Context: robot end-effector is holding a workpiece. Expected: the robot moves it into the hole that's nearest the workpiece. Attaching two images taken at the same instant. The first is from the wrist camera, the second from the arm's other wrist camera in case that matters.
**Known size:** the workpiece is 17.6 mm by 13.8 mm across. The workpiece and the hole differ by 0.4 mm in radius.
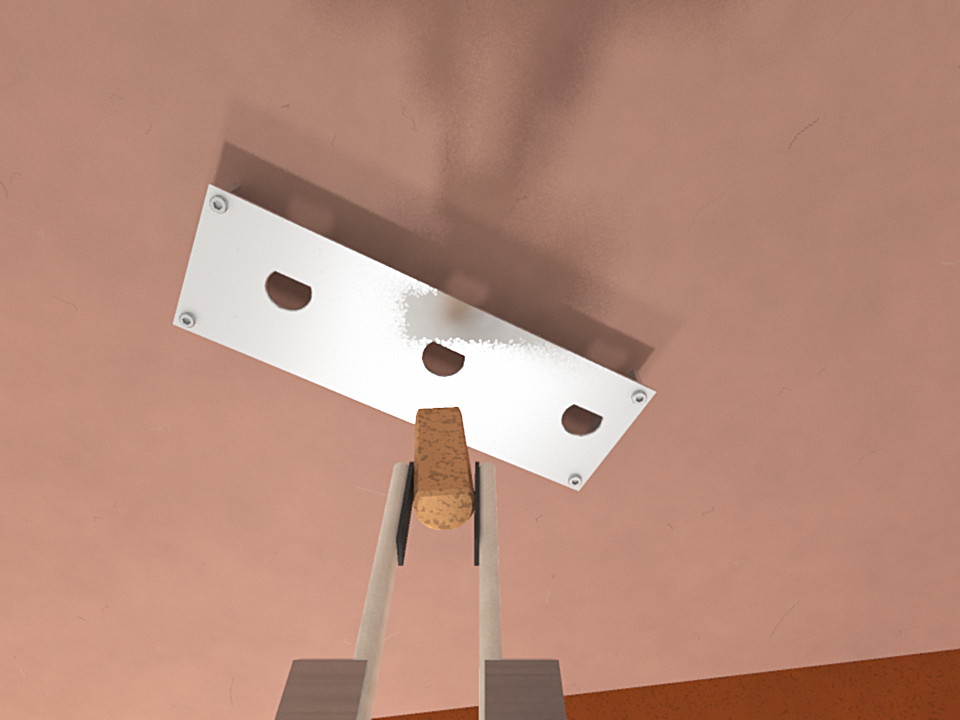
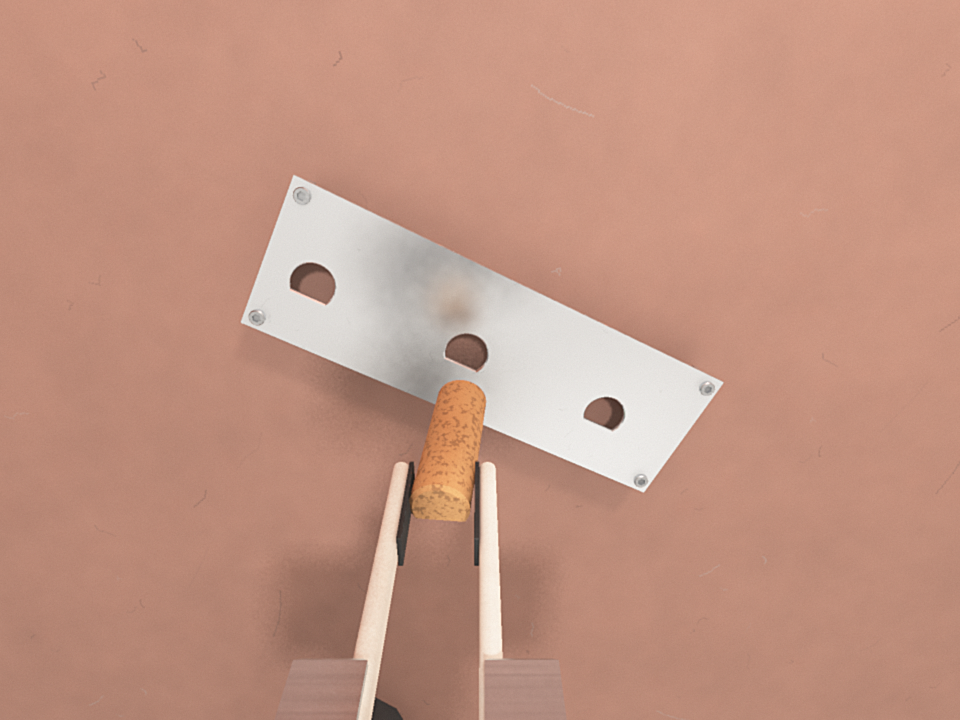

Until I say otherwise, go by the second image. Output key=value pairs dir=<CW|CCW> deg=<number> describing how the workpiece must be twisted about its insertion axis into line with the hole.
dir=CW deg=27

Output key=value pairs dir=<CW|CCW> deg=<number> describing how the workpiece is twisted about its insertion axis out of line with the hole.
dir=CCW deg=27

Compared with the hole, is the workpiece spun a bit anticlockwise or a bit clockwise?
anticlockwise

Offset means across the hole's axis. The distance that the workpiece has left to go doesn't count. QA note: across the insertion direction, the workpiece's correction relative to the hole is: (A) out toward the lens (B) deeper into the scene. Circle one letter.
B

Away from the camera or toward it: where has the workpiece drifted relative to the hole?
Toward it

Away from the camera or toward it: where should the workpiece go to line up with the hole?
Away from it

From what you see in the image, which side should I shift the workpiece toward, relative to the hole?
The right

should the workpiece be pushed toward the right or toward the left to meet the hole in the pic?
toward the right

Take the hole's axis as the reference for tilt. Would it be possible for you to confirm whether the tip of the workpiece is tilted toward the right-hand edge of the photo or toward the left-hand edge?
It is tilted toward the right-hand edge.

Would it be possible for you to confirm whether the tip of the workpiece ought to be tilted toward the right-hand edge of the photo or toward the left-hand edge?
It ought to be tilted toward the left-hand edge.

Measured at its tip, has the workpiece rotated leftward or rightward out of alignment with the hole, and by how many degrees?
Rightward, 7°

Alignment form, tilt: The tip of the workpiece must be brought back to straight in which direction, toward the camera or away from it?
The tip must be brought back 8° away from the camera.
